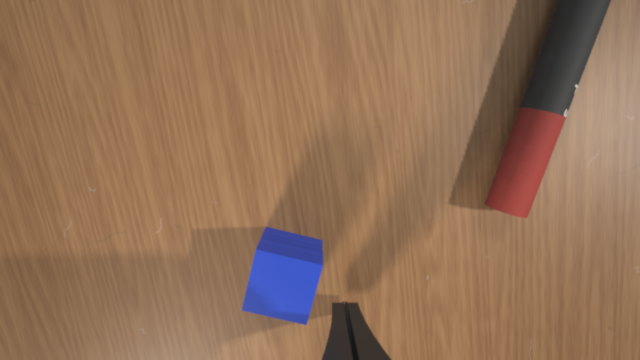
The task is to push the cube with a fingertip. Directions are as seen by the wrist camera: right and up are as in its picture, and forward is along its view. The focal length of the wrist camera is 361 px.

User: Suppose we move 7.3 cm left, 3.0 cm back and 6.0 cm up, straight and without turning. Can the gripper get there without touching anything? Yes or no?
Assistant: No

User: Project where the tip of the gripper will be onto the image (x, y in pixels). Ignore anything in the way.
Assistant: [144, 170]
